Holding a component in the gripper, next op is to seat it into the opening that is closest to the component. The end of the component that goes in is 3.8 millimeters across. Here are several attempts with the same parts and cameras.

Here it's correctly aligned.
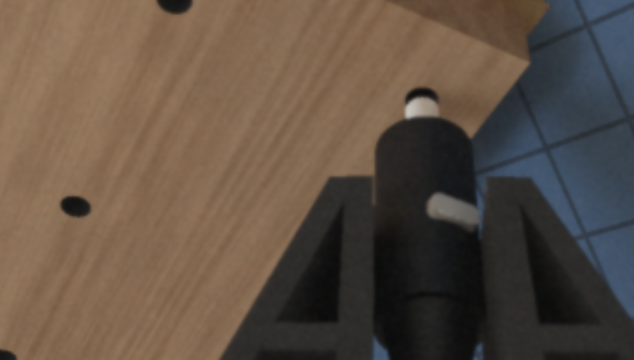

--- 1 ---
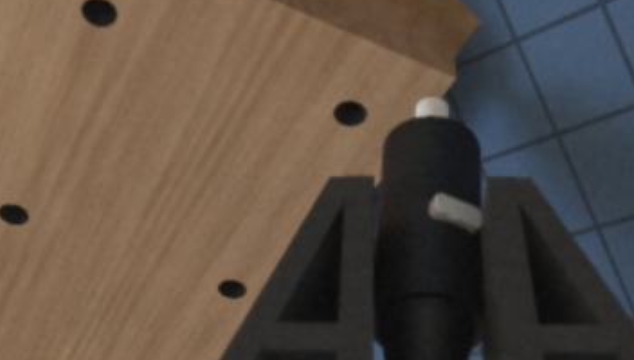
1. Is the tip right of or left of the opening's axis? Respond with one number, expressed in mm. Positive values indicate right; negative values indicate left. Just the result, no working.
9.6
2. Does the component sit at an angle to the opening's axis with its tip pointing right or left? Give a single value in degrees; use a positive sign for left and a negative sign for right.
-2
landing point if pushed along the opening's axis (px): (432, 104)
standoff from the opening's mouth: 0.7 mm

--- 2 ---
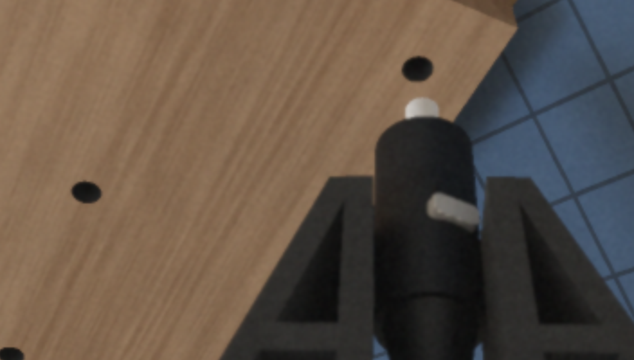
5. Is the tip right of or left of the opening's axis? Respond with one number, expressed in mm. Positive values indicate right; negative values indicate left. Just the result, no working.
-0.2
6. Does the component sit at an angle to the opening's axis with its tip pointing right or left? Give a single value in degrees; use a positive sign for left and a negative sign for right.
-4
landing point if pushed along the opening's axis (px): (413, 55)
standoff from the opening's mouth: 10.9 mm

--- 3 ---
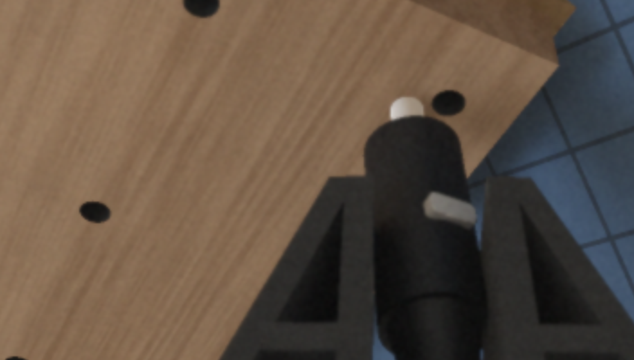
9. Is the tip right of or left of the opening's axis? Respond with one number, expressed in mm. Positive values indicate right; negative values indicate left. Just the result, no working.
-4.9
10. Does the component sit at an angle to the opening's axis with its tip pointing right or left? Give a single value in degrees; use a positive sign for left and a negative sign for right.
3
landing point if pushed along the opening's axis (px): (406, 104)
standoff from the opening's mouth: 0.6 mm

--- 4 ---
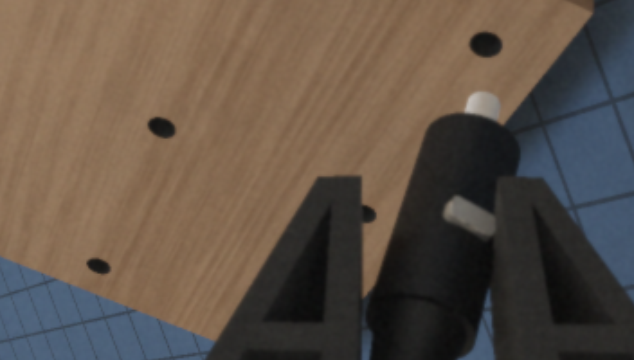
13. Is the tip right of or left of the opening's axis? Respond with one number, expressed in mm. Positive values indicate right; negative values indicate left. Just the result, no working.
0.8
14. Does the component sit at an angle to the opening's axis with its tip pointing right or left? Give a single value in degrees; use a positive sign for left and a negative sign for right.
-6
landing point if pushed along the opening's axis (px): (491, 52)
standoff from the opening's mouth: 9.2 mm

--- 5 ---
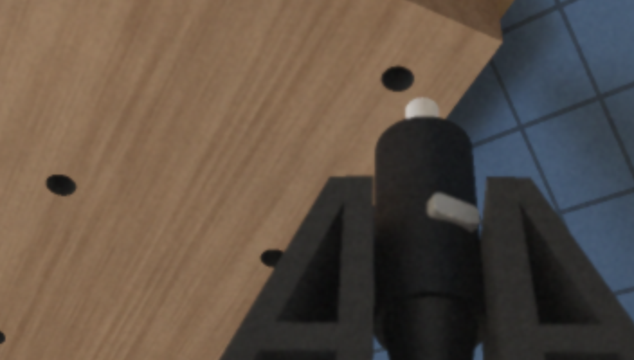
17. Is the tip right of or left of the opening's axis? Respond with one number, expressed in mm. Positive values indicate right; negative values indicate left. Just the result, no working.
2.8
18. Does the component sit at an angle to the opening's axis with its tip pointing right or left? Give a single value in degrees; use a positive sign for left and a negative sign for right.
0
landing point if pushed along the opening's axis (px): (421, 78)
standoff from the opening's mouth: 5.7 mm

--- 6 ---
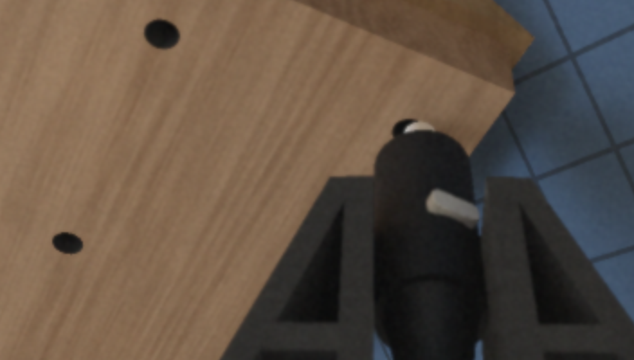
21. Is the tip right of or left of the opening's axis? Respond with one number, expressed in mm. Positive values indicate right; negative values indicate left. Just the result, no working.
1.3
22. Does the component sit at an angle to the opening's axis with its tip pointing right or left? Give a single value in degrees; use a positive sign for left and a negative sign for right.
1
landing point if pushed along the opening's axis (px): (419, 131)
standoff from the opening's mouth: 0.5 mm

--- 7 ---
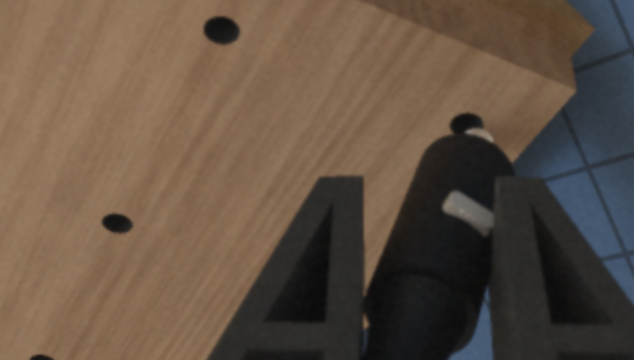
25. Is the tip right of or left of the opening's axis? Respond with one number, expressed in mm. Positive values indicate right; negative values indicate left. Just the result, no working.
1.2
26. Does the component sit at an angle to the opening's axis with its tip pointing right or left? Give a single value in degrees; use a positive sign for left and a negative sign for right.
-12
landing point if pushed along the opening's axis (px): (477, 134)
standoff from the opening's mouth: 1.2 mm
